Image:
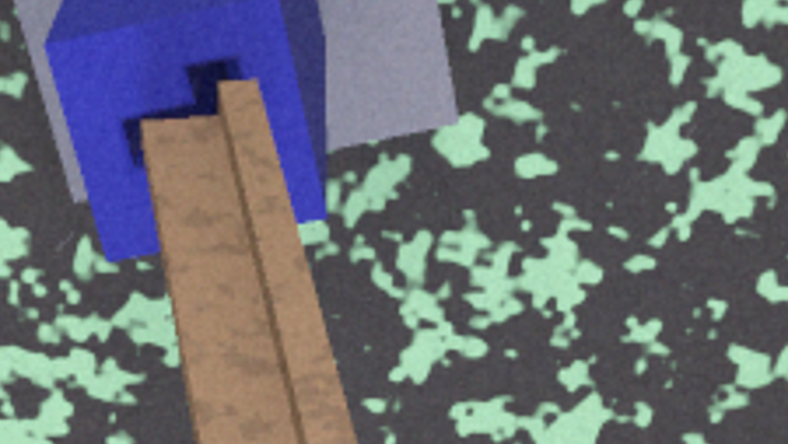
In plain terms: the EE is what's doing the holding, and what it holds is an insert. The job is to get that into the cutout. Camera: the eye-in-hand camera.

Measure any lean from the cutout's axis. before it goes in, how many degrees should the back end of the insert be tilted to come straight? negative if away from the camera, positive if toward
+11°
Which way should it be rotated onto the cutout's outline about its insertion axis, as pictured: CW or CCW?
CCW
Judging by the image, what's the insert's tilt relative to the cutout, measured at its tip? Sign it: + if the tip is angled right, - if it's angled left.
-12°
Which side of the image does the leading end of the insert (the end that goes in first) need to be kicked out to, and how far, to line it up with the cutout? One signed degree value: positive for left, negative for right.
-12°
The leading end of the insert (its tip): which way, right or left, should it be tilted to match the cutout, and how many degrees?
Right, 12°
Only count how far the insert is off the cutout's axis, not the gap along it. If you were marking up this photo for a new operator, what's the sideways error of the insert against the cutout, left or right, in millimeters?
Right, 1.2 mm
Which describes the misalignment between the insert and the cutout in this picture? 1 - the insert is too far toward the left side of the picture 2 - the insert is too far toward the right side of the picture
2
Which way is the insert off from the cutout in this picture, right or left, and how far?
Right, 1.2 mm
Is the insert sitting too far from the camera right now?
No
